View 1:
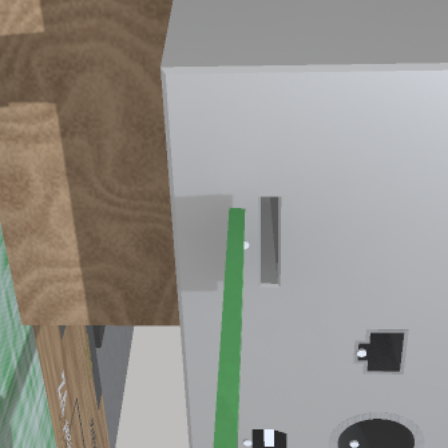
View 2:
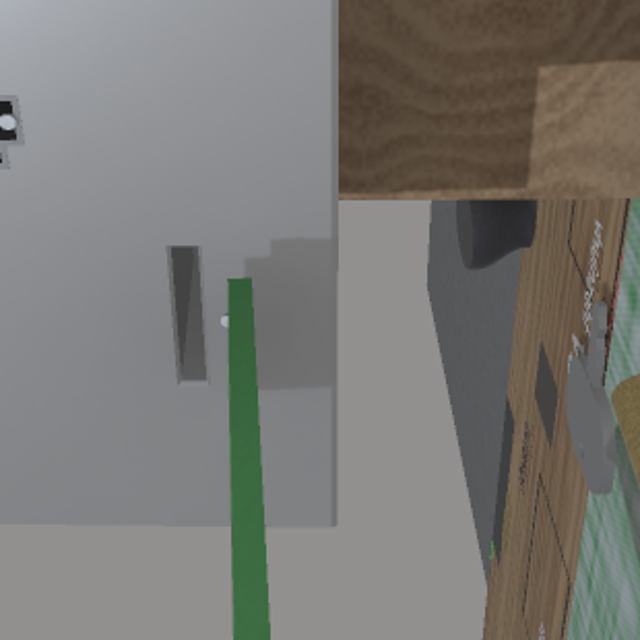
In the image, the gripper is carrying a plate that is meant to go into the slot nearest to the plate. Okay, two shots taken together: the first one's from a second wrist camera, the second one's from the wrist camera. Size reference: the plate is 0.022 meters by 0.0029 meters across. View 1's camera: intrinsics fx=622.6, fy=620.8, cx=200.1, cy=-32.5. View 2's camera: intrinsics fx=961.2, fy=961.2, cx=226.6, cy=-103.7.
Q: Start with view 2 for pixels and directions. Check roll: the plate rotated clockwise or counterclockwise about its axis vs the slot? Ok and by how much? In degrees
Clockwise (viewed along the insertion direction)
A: 2° clockwise
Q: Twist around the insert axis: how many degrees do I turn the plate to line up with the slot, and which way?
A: 2°, counterclockwise
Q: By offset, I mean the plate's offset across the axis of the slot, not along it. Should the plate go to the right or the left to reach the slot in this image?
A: The left
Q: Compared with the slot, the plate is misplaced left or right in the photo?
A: Right
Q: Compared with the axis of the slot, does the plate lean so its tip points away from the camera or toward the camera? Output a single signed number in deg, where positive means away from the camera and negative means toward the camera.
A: 2
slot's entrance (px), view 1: [269, 243]
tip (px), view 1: [236, 251]
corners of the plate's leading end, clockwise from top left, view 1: [229, 206], [245, 207], [243, 292], [228, 291]
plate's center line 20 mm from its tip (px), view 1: [231, 352]
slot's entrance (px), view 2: [189, 318]
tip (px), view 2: [239, 347]
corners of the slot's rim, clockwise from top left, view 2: [170, 249], [197, 249], [206, 383], [181, 383]
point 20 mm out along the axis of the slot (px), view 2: [175, 464]
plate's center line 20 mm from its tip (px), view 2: [244, 498]
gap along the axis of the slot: 3 mm
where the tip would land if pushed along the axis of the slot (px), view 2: [240, 327]
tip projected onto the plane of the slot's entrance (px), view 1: [236, 238]
